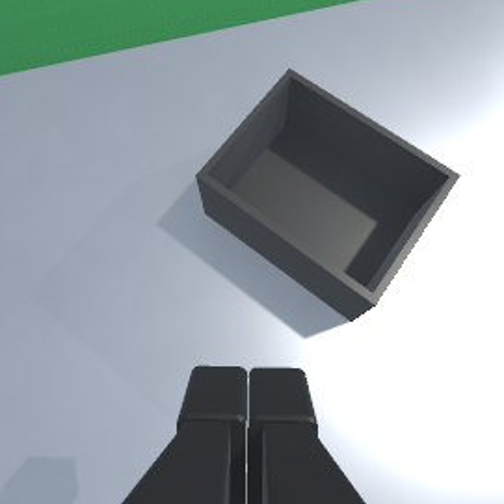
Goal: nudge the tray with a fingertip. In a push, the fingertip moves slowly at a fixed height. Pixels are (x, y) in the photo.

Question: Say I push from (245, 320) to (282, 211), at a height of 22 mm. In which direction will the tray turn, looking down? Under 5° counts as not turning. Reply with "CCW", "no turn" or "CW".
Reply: CW
